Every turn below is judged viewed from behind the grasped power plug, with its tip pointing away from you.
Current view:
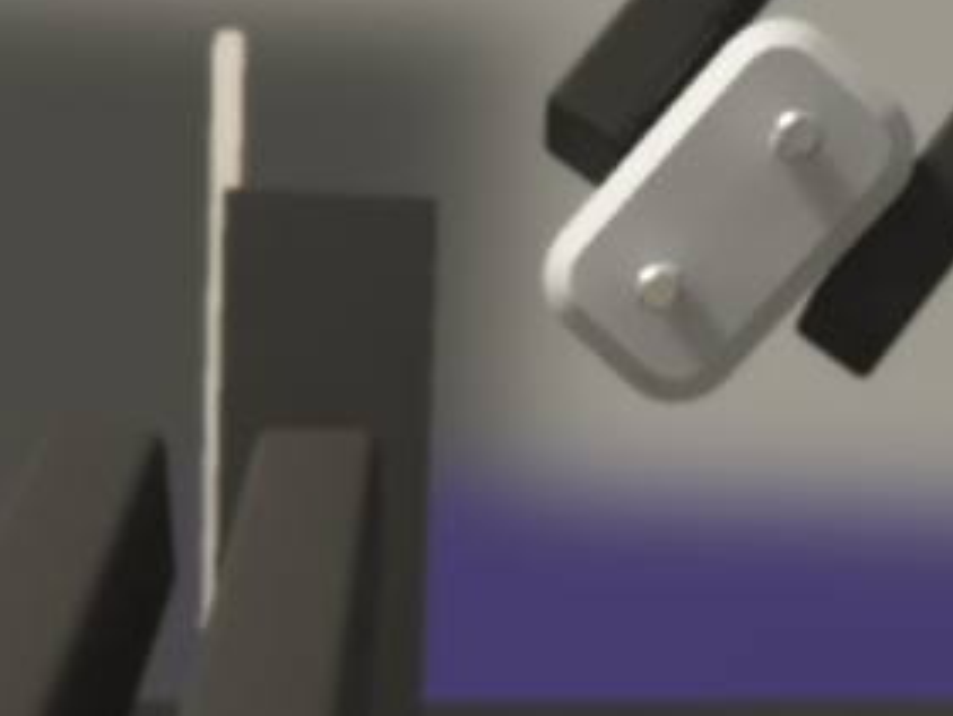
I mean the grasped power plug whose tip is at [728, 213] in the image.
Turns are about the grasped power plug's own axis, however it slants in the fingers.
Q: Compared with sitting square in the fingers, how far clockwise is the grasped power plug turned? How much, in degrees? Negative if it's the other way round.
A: -6
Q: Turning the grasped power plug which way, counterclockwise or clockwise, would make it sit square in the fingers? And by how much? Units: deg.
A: Clockwise, 6°
